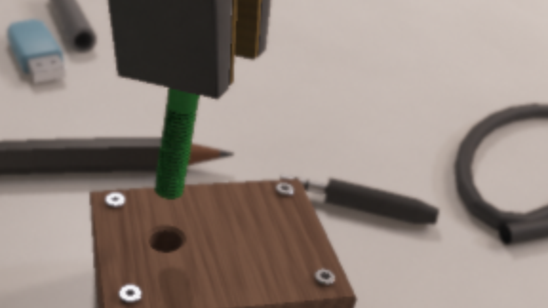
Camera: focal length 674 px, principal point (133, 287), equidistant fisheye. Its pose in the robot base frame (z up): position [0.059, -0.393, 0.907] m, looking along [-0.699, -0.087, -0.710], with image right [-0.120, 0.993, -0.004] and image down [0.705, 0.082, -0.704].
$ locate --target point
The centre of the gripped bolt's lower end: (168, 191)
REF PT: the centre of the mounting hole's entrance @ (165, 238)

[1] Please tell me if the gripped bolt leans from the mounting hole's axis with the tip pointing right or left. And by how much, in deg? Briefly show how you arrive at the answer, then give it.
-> Tip at (168, 191)
20 mm back along its center line: (182, 104)
If it were straight, that would be at (171, 103)
The difference has a component of 10.3 px right
At about 5.56 px/mm, that's 10.3 / 5.56 = 1.9 mm
Its upper end leans asin(1.9 / 20) = 5° that way, so its tip points left
Final answer: Left, 5 deg

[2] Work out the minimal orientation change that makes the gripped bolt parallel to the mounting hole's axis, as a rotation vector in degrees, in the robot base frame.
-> [5, 0, 0]

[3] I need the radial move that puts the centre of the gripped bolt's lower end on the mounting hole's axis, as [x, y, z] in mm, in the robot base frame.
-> [0.4, -0.2, 0.0]

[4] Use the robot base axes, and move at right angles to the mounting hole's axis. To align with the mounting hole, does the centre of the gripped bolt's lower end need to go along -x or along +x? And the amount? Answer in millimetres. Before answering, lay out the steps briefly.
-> Move right ≈ -0.3 mm, along [-0.06, 1.00, 0.00]
Move farther from the camera ≈ -0.4 mm, along [-1.00, -0.06, 0.00]
x: -0.3 × -0.06 + -0.4 × -1.0 = 0.4 mm
Final answer: +x, 0.4 mm

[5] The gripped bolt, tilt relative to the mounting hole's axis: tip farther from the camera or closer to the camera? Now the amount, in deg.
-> 0 deg

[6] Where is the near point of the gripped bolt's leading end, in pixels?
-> (168, 200)

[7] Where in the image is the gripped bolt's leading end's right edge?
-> (183, 192)

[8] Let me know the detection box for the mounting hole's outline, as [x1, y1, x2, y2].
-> [148, 227, 182, 249]

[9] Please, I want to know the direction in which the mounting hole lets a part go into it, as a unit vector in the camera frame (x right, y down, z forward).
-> [0.00, 0.70, 0.71]

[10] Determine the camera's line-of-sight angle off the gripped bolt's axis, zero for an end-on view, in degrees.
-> 53 deg

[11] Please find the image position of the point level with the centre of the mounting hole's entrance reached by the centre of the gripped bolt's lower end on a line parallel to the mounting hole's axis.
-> (166, 237)

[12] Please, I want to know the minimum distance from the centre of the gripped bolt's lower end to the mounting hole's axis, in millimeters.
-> 0.5 mm
